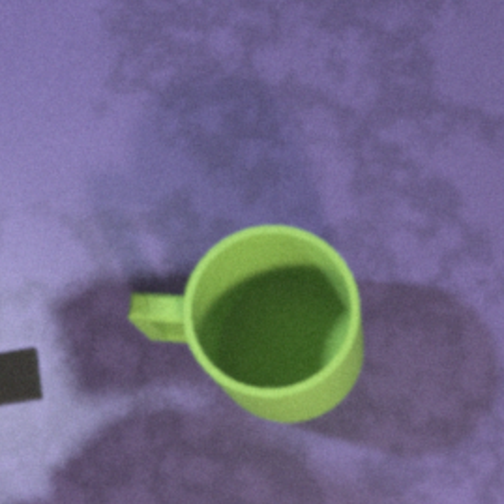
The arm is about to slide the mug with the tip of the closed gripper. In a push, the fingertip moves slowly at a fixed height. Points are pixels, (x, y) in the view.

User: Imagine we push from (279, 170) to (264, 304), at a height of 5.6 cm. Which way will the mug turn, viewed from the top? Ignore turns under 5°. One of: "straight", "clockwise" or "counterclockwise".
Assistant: straight
